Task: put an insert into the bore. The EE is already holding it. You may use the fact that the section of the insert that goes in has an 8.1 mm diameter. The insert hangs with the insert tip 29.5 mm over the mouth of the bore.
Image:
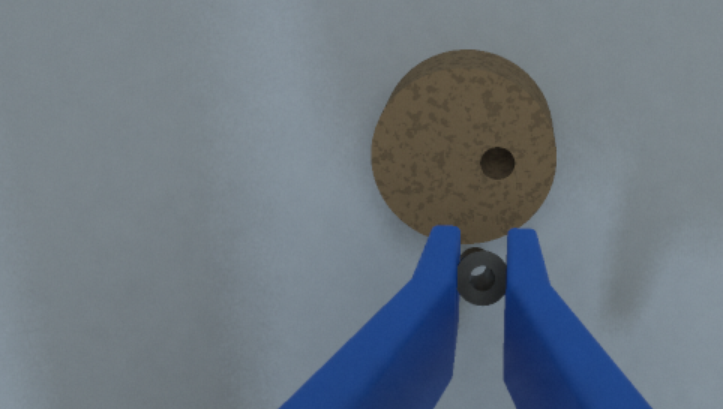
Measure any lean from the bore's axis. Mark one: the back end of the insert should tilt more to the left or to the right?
left

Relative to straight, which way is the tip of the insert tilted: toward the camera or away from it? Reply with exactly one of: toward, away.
away

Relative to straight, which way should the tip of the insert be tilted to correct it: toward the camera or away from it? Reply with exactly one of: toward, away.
toward

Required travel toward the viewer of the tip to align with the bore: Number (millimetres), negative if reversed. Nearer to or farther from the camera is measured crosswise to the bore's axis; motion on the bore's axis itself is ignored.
15

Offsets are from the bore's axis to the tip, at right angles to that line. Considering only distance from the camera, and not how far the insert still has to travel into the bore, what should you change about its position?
Move it closer to the camera
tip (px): [475, 264]
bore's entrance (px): [497, 163]
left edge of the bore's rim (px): [480, 162]
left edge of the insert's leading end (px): [457, 263]
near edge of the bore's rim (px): [498, 147]
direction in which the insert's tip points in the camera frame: [-0.01, -0.06, 1.00]
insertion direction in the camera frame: [0.08, -0.40, 0.91]
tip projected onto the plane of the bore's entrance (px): [479, 214]
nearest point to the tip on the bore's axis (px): [495, 207]
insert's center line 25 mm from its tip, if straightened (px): [470, 318]
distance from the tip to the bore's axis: 15 mm
